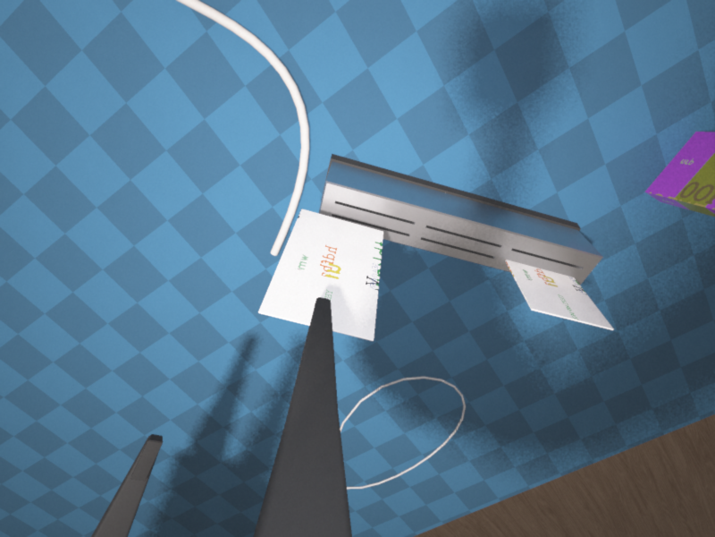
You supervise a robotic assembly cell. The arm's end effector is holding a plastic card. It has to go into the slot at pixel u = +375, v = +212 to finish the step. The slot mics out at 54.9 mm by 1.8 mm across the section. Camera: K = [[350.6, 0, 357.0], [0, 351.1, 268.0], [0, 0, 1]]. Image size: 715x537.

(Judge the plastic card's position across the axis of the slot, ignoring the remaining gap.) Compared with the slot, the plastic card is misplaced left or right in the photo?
Left

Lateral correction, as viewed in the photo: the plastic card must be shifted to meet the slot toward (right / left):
Right

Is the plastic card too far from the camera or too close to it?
Too far from the camera, by 2.8 mm.

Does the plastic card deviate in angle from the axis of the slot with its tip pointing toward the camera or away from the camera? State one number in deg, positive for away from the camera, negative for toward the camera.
-7.3

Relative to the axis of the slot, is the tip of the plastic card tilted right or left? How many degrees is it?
2.9° right

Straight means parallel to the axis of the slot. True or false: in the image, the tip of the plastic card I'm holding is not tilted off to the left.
True

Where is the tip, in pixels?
(342, 220)

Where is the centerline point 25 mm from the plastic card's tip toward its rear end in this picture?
(336, 244)

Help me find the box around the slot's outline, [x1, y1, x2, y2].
[335, 201, 414, 224]

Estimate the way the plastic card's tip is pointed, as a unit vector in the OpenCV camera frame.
[0.11, -0.67, 0.74]

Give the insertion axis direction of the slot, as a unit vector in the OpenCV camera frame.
[0.05, -0.57, 0.82]

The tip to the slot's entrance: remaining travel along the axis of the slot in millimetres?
10.1 mm

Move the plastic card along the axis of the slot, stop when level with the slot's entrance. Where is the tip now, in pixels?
(344, 213)

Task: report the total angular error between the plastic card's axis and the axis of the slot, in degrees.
7.8
